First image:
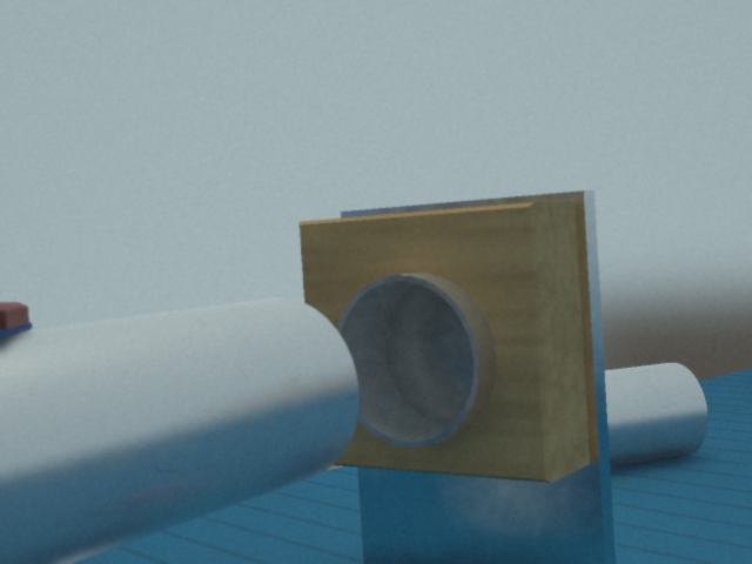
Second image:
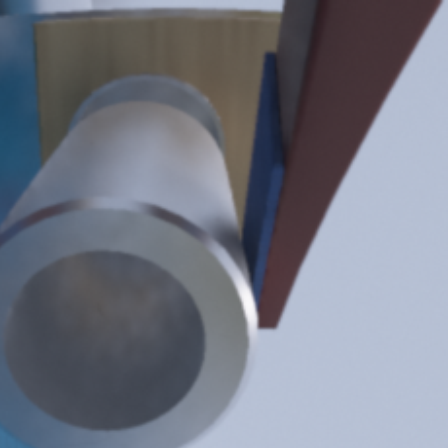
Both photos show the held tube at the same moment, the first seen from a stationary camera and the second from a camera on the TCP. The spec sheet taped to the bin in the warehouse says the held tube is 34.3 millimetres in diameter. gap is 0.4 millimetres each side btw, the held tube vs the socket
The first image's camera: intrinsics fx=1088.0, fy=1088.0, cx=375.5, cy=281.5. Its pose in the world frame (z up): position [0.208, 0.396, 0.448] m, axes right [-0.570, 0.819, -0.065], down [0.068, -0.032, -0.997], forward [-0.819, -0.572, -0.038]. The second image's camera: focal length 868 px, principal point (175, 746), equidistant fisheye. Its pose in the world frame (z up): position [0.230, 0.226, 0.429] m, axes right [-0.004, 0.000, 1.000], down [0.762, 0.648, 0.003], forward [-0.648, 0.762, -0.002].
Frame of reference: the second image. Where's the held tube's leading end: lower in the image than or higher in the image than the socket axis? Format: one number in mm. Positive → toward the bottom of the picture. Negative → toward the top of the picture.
-0.1
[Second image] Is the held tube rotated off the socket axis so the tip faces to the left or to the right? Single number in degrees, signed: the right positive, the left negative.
0
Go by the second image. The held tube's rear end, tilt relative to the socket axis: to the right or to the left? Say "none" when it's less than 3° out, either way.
none
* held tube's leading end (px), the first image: (284, 388)
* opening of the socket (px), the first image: (403, 361)
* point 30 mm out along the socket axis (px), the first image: (318, 381)
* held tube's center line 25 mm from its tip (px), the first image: (190, 411)
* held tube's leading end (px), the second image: (138, 182)
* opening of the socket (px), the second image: (145, 148)
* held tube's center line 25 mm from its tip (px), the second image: (132, 211)
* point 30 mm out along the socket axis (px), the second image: (140, 172)
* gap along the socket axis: 40.2 mm
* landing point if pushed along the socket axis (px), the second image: (145, 148)
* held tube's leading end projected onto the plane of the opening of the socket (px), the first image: (402, 361)
